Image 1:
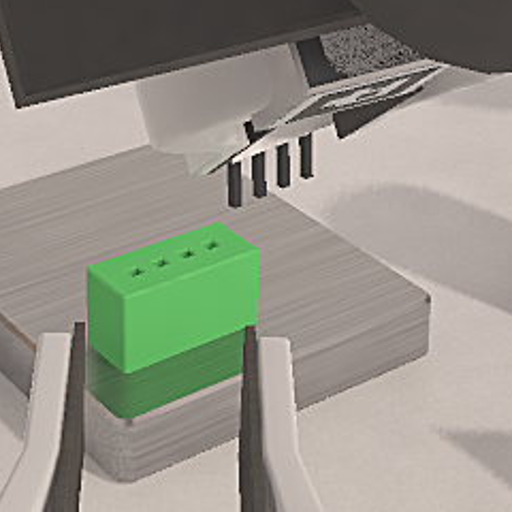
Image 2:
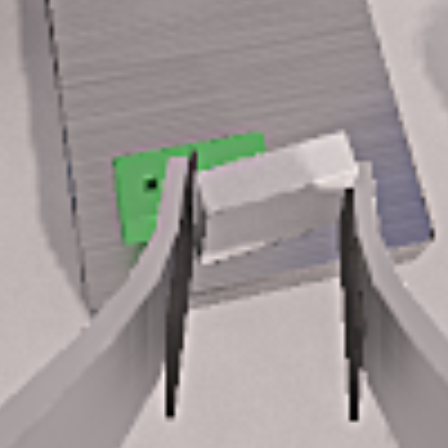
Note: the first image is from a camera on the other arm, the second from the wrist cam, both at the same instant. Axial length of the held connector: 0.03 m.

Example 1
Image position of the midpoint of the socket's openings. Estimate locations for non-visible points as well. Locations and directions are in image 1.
(173, 257)

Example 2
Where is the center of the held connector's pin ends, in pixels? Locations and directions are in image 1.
(271, 190)

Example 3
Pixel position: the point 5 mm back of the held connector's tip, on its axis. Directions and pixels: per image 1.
(270, 161)

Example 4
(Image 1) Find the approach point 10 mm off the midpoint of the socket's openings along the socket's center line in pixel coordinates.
(173, 204)

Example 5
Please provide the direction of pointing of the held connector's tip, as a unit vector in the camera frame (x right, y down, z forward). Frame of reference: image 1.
[0.02, 0.96, 0.29]

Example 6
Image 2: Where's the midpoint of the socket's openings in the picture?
(194, 175)

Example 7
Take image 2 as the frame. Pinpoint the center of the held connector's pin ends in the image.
(259, 243)

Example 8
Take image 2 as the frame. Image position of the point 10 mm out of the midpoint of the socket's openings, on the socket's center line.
(197, 156)

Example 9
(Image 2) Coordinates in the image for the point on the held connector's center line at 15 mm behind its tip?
(267, 210)

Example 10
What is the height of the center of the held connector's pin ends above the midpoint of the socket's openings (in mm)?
18.6

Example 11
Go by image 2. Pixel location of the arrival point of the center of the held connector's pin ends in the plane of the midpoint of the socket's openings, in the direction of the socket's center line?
(248, 272)

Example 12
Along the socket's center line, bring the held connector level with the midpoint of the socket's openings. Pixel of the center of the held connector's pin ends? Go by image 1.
(269, 294)

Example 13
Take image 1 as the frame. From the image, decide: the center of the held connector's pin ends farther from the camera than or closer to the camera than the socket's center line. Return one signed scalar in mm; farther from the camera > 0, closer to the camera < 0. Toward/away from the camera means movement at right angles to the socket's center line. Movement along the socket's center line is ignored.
-11.4

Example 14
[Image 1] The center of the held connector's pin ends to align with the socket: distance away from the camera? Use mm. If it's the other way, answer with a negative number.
+11.4

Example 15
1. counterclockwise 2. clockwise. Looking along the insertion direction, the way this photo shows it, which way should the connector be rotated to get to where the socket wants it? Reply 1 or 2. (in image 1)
2

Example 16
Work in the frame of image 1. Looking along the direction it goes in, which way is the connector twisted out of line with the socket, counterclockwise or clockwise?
It's twisted 6° counterclockwise out of line.

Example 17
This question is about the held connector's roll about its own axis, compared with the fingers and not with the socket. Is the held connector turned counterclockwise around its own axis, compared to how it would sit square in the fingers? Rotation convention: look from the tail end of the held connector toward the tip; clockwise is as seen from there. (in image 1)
Yes

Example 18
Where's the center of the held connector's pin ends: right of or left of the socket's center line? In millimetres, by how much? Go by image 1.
15.7 mm right

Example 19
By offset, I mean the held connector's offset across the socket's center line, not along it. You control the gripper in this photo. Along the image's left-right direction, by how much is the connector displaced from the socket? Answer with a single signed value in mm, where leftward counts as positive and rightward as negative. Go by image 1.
-15.7 mm

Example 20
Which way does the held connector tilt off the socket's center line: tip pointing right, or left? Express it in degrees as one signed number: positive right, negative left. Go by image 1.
+2

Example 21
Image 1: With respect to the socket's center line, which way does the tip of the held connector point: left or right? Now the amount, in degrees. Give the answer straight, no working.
2° right
